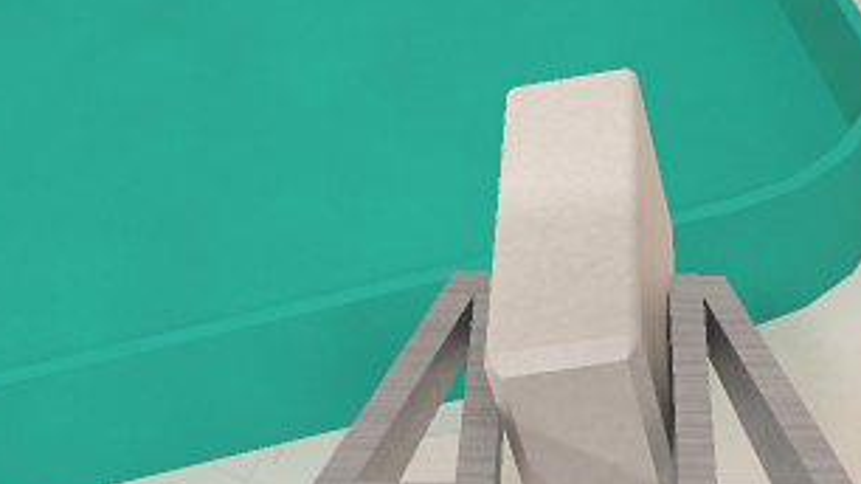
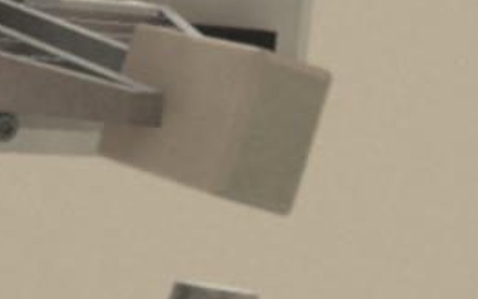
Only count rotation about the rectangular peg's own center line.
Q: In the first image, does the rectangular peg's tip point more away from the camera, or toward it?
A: away
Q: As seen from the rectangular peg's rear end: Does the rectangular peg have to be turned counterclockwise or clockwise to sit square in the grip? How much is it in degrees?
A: 12.6° clockwise
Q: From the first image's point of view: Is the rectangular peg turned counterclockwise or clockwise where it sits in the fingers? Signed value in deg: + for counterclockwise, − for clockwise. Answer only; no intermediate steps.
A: +12.6
